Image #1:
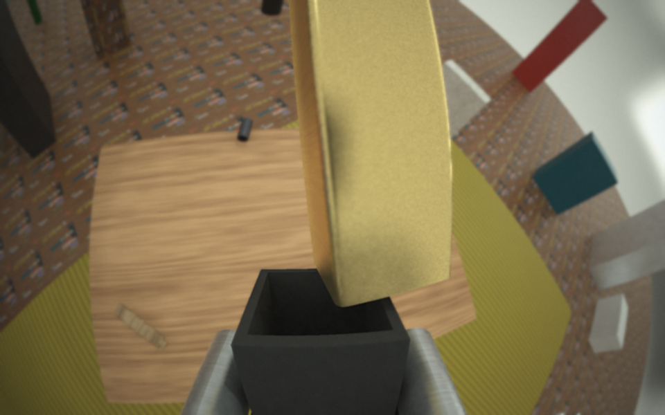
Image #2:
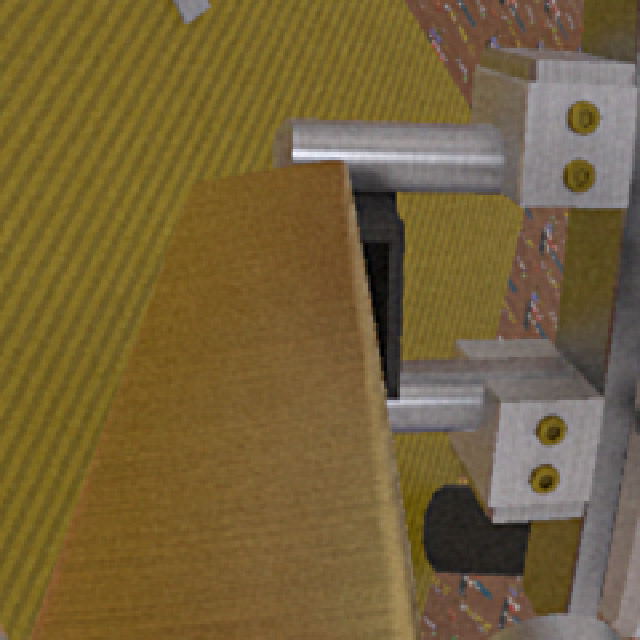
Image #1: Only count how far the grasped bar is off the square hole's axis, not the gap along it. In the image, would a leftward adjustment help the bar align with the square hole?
Yes
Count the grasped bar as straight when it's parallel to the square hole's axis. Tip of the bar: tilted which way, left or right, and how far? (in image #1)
5° to the right
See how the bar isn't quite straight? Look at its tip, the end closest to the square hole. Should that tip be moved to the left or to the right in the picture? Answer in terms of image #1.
Left
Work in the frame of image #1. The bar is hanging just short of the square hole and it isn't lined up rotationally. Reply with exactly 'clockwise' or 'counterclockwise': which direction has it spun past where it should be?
counterclockwise
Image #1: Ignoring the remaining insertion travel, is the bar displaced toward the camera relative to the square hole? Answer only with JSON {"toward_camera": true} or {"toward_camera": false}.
{"toward_camera": false}
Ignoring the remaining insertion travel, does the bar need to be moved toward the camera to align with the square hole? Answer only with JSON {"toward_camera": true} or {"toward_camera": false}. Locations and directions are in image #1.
{"toward_camera": true}
